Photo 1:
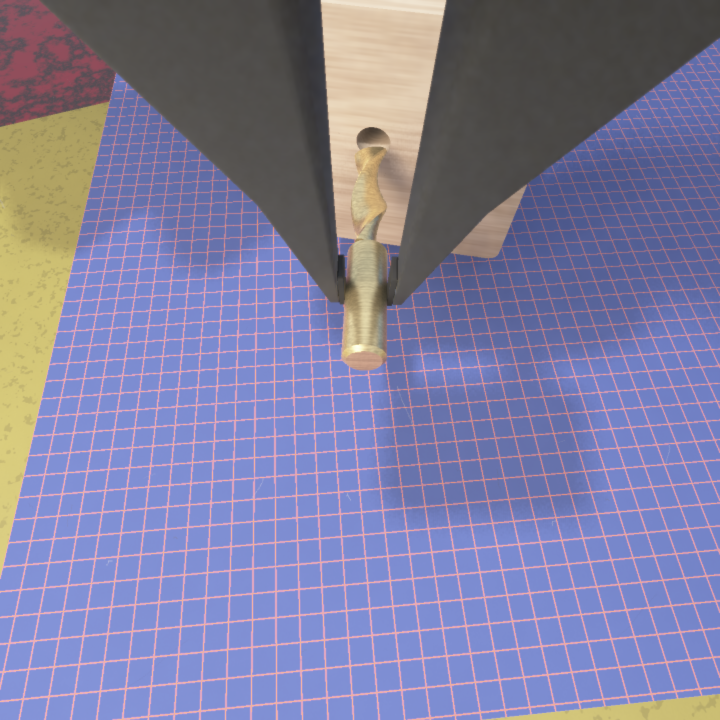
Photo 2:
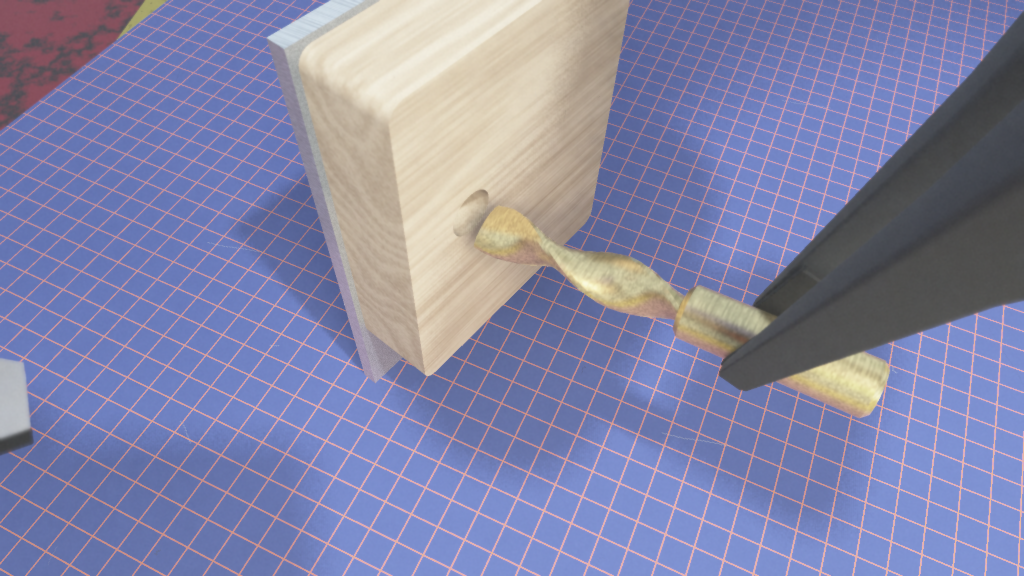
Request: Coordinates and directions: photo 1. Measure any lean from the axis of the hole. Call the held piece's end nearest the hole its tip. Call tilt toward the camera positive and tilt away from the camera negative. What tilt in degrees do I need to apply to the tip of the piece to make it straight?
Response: +7°

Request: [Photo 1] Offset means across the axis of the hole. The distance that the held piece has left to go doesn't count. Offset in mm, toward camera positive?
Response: -0.8 mm

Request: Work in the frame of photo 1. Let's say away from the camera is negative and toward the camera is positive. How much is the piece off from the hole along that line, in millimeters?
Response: -0.8 mm

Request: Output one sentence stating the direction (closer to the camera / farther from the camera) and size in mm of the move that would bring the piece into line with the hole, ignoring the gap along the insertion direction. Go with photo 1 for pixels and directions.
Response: Move it 0.8 mm closer to the camera.

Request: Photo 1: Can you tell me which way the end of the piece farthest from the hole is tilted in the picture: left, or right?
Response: Right
